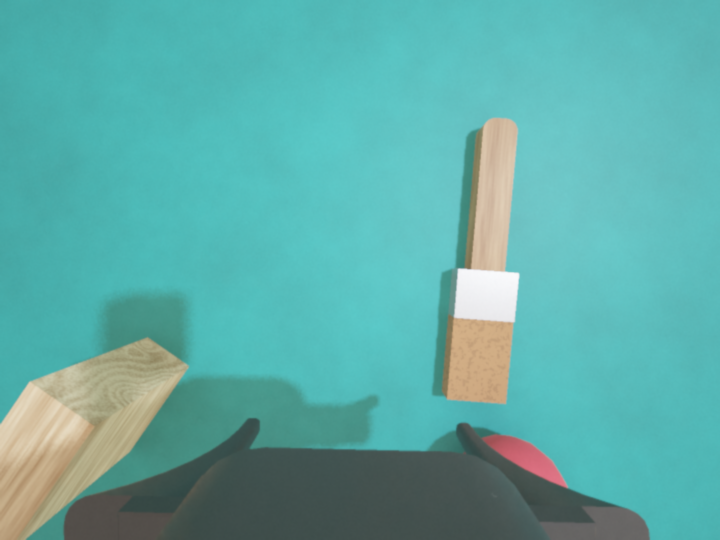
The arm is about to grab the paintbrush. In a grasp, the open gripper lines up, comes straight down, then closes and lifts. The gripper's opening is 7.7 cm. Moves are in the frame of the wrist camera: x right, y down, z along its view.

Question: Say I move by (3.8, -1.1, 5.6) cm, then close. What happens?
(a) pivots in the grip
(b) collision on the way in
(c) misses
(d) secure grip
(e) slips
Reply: b

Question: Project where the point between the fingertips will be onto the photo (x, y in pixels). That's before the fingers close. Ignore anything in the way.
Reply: (427, 361)

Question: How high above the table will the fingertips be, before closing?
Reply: 0.7 cm

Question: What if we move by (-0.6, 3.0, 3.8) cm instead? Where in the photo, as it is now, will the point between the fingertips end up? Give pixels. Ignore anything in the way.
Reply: (347, 453)

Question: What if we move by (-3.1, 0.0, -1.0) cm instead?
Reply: (272, 440)

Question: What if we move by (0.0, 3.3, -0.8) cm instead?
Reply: (357, 526)

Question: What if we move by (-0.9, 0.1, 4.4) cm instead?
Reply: (341, 391)

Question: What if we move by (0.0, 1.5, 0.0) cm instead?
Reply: (358, 465)

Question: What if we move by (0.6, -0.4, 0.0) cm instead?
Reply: (372, 417)

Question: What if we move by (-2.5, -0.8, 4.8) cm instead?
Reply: (311, 372)
